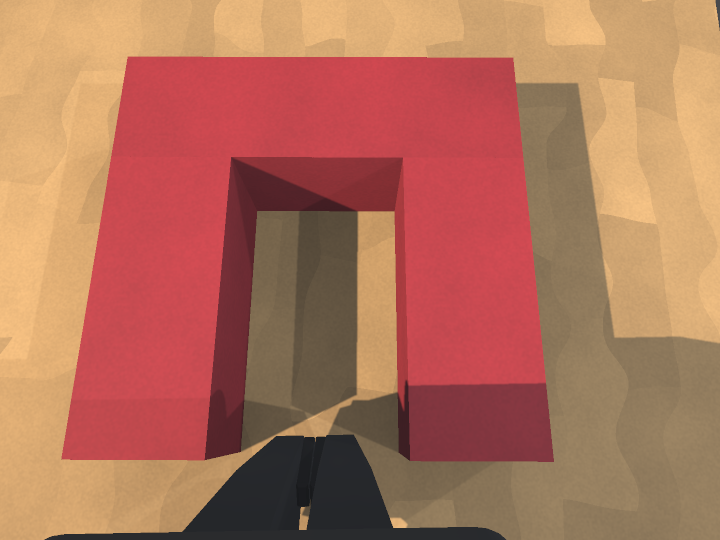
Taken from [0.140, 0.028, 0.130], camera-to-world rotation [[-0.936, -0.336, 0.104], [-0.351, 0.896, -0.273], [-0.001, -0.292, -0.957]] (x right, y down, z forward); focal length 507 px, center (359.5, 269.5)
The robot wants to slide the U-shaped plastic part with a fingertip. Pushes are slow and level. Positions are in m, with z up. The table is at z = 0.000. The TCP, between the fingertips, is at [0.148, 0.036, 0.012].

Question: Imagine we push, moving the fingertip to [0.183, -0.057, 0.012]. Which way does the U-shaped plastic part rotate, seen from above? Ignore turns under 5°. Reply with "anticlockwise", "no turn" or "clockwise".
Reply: no turn

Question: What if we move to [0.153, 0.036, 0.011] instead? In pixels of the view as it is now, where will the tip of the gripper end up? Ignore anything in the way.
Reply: [295, 439]

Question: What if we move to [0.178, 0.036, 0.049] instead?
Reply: [114, 382]
